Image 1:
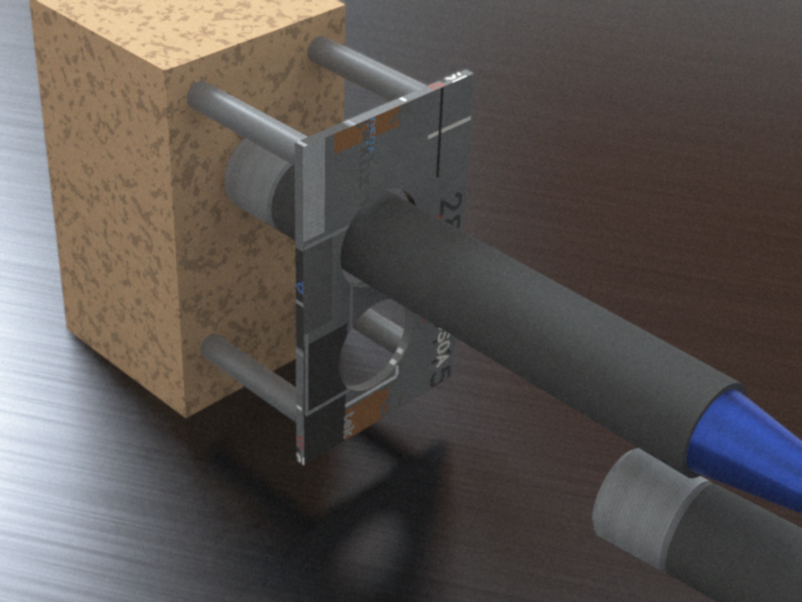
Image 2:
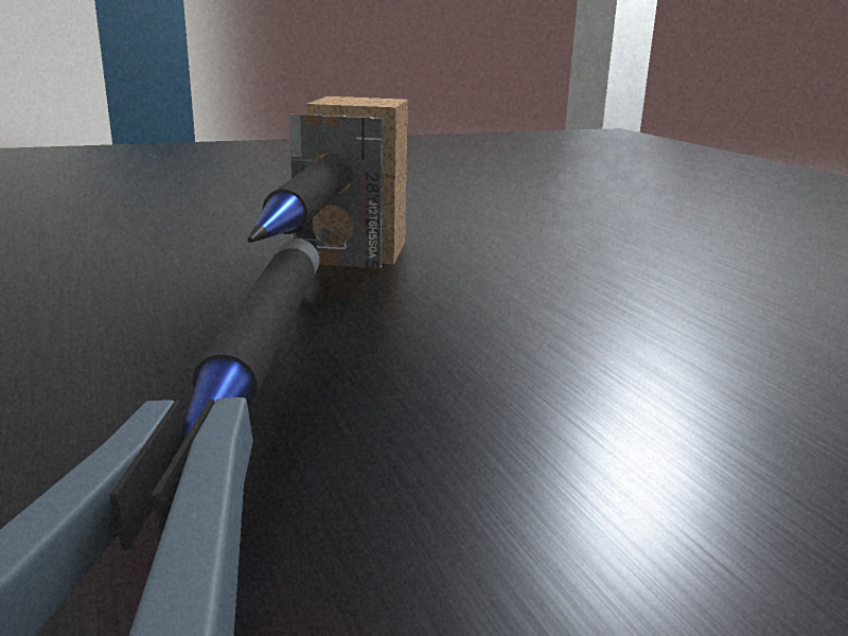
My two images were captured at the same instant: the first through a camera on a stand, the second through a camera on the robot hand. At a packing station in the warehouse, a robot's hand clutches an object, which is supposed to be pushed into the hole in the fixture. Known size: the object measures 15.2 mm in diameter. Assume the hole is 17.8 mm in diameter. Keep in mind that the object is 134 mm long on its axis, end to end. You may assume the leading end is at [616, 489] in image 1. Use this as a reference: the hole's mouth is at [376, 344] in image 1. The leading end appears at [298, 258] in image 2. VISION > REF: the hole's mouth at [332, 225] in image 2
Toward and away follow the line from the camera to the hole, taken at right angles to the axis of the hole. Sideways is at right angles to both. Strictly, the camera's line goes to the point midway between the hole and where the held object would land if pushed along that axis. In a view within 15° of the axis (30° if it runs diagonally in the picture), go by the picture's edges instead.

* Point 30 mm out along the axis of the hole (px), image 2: [314, 245]
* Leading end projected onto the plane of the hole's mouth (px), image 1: [376, 338]
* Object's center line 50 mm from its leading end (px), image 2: [269, 308]
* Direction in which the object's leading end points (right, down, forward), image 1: [-0.77, -0.39, 0.51]
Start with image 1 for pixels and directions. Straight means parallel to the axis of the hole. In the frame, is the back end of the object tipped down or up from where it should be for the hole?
up
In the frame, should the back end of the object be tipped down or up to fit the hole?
down
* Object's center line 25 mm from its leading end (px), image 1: [762, 566]
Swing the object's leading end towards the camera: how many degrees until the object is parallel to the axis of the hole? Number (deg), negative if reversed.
-4
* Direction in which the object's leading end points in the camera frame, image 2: [0.02, -0.37, 0.93]
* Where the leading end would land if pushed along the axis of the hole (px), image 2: [332, 222]
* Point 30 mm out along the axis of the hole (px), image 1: [505, 426]
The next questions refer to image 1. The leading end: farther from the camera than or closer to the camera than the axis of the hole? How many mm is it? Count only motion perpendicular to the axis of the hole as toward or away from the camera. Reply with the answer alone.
Closer, 1.1 mm
